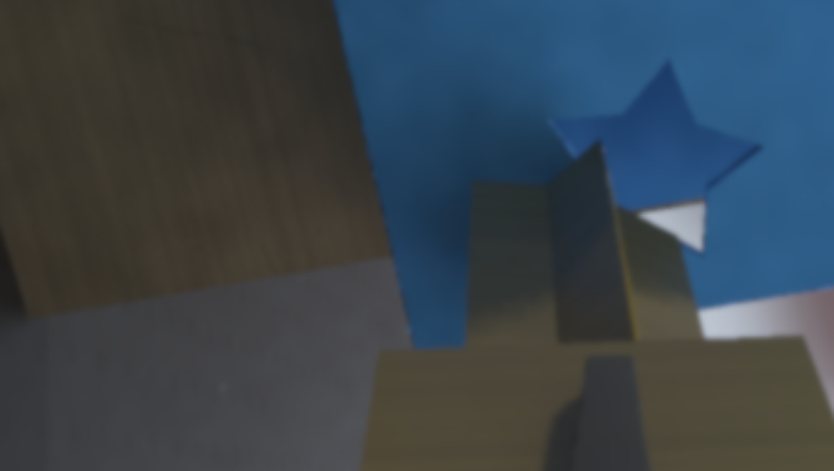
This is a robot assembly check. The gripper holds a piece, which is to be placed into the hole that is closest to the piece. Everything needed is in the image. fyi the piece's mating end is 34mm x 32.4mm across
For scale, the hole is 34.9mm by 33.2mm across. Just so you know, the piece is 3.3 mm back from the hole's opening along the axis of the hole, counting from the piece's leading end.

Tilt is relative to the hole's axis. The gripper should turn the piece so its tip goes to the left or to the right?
So the tip goes to the right.
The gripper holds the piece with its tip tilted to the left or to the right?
The tip is tilted to the left.
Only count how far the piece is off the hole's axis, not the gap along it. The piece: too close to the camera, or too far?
Too far
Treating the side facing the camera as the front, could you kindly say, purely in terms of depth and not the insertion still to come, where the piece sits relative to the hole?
Behind it
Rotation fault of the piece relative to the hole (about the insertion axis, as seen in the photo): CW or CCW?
CW
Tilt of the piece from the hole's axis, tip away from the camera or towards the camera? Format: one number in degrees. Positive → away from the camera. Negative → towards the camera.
+0.8
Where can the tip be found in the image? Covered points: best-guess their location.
(565, 236)
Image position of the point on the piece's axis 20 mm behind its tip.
(571, 296)
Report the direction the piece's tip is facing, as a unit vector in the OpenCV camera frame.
[-0.07, -0.25, 0.96]
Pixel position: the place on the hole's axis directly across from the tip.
(652, 175)
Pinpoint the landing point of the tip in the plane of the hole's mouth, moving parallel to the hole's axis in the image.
(565, 226)
